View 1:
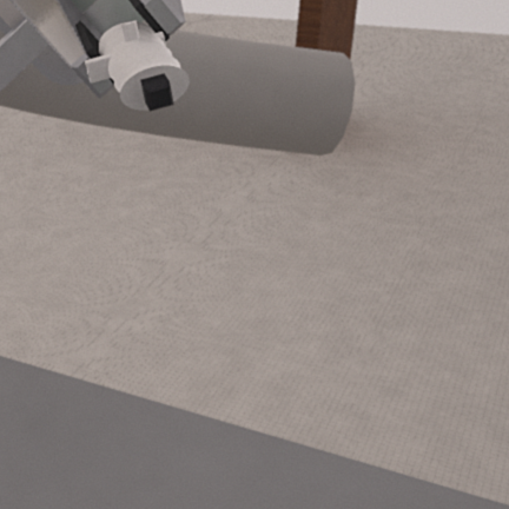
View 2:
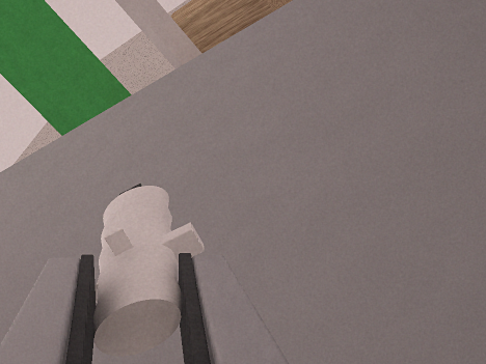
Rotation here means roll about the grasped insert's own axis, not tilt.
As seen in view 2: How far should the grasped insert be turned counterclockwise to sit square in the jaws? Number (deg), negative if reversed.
-28
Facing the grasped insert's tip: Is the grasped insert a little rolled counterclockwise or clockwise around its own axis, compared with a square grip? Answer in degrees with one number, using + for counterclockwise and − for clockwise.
-28
